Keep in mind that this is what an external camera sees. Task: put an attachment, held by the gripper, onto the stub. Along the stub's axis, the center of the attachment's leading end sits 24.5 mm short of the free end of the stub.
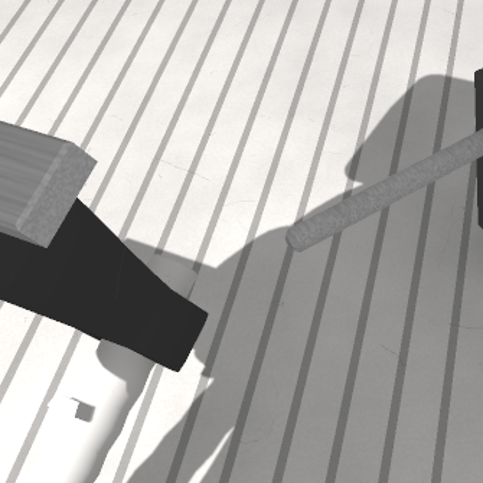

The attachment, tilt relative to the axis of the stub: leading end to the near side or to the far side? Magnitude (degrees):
Far side, 1.6 degrees
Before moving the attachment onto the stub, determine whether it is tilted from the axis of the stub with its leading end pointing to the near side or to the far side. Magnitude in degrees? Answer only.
Far side, 1.6 degrees
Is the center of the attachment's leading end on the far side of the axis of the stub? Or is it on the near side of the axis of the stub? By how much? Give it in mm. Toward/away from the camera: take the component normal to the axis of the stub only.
Far side, 7 mm
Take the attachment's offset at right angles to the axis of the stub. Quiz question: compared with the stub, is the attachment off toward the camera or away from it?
Away from it
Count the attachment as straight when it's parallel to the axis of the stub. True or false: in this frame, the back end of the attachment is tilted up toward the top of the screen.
False
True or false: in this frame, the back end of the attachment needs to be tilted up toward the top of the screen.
True
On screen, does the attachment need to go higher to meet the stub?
No
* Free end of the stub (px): (288, 243)
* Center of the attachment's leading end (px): (175, 264)
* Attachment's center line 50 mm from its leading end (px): (67, 466)
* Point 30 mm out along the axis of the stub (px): (173, 303)
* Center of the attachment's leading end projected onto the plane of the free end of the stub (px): (267, 217)
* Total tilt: 35.4 degrees
